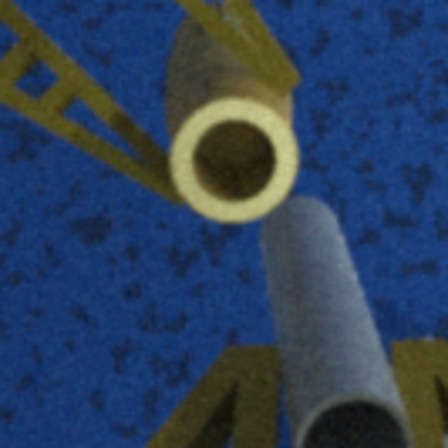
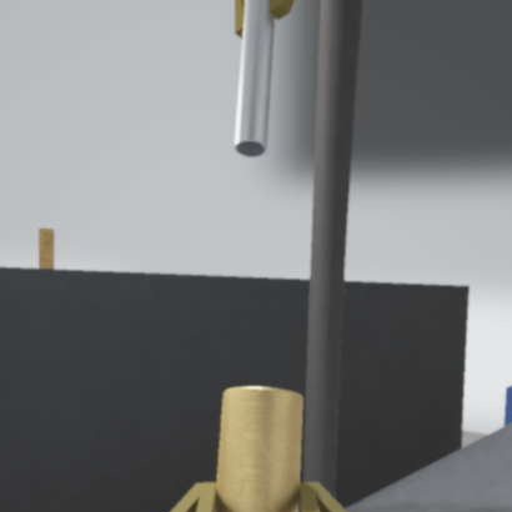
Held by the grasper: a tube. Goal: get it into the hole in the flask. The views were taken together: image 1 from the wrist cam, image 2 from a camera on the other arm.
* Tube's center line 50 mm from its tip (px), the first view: x=333, y=369
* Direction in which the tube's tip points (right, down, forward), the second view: [-0.06, 0.96, -0.25]
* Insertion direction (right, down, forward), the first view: [-0.10, -0.07, 0.99]
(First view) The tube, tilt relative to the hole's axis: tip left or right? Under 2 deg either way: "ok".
ok
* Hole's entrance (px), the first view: x=234, y=160
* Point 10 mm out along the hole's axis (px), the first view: x=235, y=173
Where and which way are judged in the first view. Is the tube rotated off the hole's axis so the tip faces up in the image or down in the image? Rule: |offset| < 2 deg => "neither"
neither
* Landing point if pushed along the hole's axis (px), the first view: x=272, y=130
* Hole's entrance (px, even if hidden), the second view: x=263, y=394
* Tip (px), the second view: x=250, y=148
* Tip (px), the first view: x=299, y=235
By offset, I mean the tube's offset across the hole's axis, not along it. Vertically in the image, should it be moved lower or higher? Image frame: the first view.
Lower
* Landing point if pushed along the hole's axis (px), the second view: x=233, y=393
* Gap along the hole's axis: 69.8 mm
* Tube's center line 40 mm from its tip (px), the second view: x=258, y=29
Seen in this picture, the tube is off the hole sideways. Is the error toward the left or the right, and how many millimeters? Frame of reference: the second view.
Toward the left, 7.5 mm
